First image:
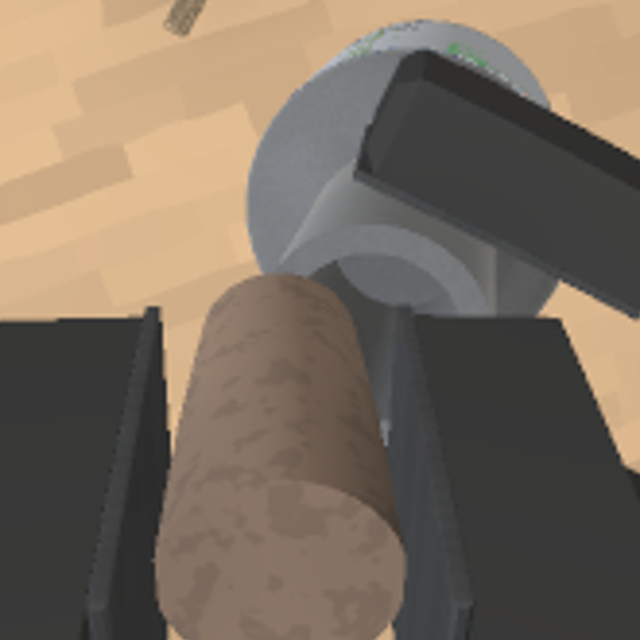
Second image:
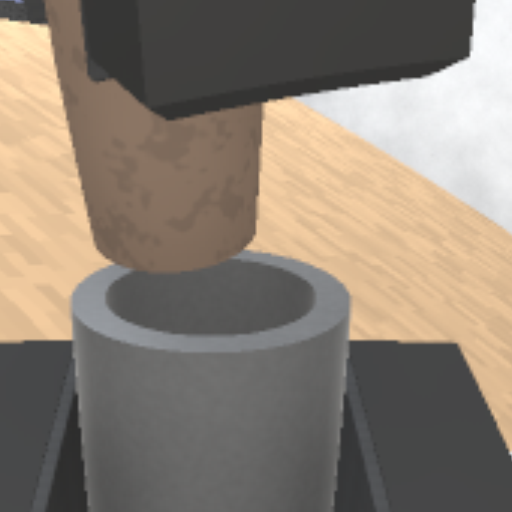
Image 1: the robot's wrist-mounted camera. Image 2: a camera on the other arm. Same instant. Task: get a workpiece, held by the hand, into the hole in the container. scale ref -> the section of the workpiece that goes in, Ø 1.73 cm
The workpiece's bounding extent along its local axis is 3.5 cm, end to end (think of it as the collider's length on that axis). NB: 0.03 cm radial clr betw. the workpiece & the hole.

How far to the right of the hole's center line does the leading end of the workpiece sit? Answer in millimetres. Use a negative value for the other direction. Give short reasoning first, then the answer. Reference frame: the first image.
Tip at [278, 342], hole at [373, 339]
Gap along the axis ≈ 3.1 mm
Pushed straight in, it lands at [284, 330]
Its miss has a component of 86.2 px left
Scale that way ≈ 10.13 px/mm
Offset = 86.2 / 10.13 = 8.5 mm
=> -8.5
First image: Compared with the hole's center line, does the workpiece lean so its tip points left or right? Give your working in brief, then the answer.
Tip at [278, 342]
30 mm back along its center line: [279, 539]
If it were straight, that would be at [204, 493]
The difference has a component of 86.5 px right
At about 13.5 px/mm, that's 86.5 / 13.5 = 6.4 mm
Its back end leans asin(6.4 / 30) = 12° that way, so its tip points left
=> Left
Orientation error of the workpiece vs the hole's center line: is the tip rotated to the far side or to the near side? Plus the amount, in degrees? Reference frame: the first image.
Near side, 4 degrees
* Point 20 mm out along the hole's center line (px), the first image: [347, 428]
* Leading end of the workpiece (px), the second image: [174, 228]
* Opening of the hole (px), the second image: [210, 292]
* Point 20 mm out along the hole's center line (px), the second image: [210, 55]
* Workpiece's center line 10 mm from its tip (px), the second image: [166, 129]
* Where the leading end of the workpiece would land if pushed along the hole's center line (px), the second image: [175, 260]
